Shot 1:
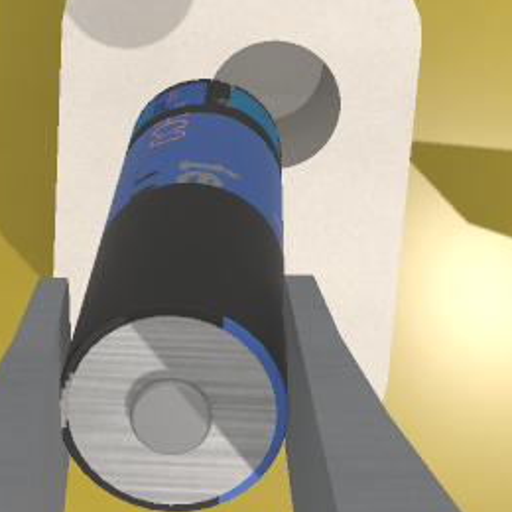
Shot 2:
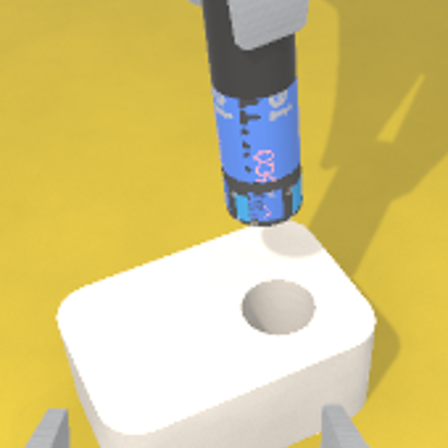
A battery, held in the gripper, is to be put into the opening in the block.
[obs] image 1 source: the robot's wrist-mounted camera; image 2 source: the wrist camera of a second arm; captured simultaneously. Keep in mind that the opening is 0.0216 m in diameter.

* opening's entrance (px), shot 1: [273, 105]
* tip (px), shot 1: [205, 150]
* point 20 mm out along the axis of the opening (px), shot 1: [283, 144]
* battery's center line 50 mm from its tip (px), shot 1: [184, 312]
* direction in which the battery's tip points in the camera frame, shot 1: [0.05, -0.26, 0.96]
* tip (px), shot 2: [264, 202]
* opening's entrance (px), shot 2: [278, 306]
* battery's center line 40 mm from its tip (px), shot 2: [253, 75]
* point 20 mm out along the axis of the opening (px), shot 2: [278, 258]
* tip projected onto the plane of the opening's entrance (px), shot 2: [265, 278]
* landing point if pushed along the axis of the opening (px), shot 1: [200, 90]
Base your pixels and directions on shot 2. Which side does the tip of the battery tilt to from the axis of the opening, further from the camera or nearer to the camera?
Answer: nearer
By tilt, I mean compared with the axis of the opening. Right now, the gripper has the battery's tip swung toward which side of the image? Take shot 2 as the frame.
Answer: Right
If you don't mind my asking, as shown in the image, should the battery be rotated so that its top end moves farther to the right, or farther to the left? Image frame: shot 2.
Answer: Its top end should move 3° farther to the right.
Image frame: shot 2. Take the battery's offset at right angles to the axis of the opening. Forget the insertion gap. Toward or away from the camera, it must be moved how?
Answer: Toward the camera
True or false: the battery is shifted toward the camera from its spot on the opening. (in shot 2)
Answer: False
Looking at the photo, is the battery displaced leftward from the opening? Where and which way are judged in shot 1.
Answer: Yes
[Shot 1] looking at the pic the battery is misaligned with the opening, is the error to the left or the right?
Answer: to the left
